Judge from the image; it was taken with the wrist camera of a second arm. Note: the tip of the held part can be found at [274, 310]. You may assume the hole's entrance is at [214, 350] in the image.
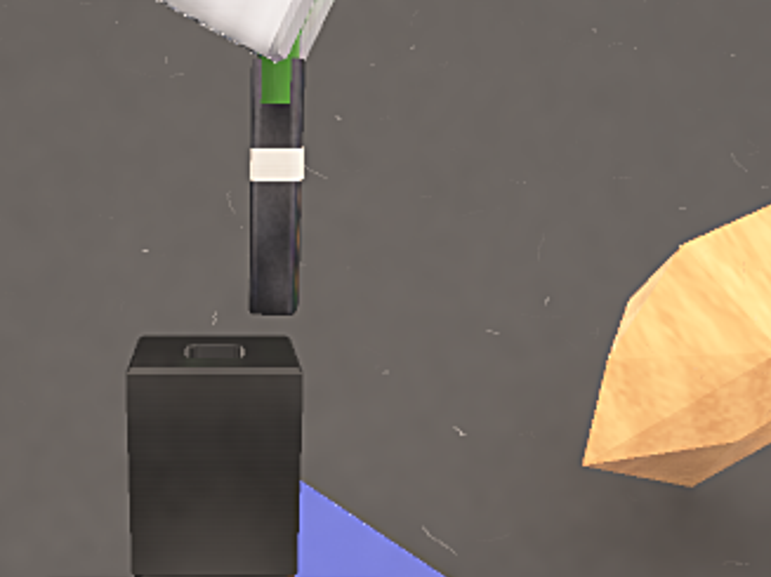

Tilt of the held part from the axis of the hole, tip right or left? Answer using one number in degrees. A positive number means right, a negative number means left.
0

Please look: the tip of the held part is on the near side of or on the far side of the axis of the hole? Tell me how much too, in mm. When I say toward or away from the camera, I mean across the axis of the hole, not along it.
Far side, 2 mm

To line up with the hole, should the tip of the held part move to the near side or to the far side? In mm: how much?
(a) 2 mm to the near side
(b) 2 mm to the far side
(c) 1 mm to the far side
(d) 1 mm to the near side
a

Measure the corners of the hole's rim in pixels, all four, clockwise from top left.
[188, 344], [240, 344], [242, 357], [186, 357]

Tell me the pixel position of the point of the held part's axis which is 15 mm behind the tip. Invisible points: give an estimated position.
[278, 107]

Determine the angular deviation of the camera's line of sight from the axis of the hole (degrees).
80 degrees

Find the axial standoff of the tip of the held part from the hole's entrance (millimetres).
3 mm

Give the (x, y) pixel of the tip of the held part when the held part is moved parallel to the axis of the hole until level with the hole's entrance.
[273, 346]
